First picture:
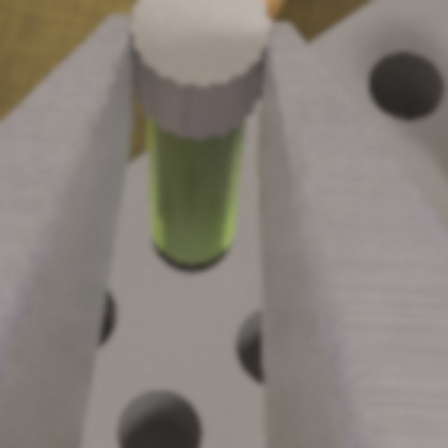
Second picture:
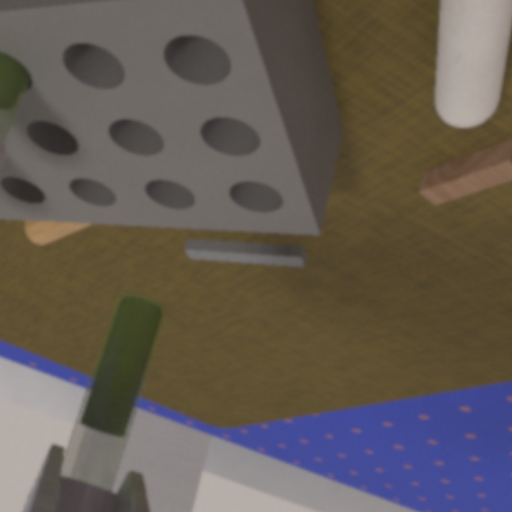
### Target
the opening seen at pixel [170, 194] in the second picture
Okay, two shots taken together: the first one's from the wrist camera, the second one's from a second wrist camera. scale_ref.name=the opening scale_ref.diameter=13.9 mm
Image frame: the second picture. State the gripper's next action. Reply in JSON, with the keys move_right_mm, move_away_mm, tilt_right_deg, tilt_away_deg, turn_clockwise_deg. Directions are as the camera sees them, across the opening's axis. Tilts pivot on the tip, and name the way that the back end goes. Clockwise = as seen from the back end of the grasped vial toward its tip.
{"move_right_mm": -1.6, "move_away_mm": 10.6, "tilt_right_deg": 1, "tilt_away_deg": -4, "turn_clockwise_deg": 0}

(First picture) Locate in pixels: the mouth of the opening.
(191, 234)

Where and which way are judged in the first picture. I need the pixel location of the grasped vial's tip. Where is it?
(192, 226)

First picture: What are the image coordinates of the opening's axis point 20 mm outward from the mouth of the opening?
(193, 194)

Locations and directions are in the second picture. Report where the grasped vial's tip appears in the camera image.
(143, 301)

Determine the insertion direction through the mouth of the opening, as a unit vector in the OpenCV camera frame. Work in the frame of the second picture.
[0.27, -0.89, 0.36]

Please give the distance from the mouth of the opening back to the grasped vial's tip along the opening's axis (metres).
0.0357 m

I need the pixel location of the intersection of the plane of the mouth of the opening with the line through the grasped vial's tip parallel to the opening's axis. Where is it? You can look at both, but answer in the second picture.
(182, 176)

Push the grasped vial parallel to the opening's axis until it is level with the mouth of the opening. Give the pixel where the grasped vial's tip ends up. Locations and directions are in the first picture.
(189, 295)

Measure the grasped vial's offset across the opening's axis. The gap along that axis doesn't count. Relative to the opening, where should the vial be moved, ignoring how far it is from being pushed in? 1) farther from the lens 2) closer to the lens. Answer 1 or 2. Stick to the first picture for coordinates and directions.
1

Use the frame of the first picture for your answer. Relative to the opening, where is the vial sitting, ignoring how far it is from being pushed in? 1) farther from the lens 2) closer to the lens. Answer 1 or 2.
2

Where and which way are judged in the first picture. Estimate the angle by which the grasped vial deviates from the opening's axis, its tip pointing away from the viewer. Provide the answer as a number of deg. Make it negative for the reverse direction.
-4

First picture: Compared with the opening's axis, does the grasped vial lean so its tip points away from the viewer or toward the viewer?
Toward
